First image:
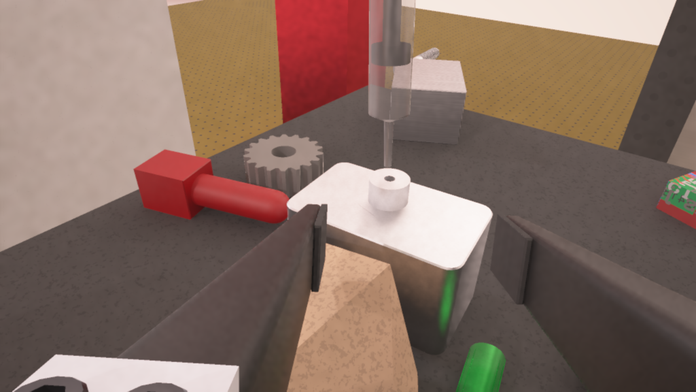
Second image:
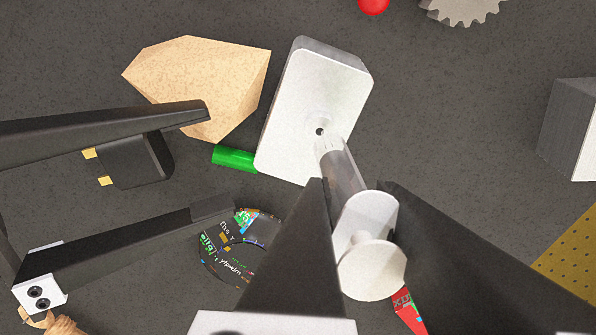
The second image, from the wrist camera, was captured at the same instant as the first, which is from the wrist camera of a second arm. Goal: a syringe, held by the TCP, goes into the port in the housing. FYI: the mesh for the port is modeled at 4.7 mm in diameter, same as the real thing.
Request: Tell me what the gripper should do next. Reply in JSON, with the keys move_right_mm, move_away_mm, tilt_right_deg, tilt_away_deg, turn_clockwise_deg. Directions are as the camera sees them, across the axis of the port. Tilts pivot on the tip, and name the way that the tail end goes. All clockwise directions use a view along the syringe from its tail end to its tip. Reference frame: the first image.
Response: {"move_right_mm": 1.2, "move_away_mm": -2.2, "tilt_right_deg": 2, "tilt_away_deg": -4, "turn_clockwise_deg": 0}
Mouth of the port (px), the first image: (389,178)
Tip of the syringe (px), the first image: (387,165)
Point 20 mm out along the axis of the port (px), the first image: (393,133)
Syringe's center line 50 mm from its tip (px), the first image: (391,37)
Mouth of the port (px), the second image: (319,131)
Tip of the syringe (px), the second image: (324,132)
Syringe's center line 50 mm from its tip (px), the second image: (338,174)
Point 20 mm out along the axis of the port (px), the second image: (321,147)
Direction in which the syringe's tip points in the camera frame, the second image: [-0.05, -0.42, 0.91]
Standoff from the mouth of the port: 4.7 mm
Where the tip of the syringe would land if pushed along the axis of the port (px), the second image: (323,129)
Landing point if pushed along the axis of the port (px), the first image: (386,175)
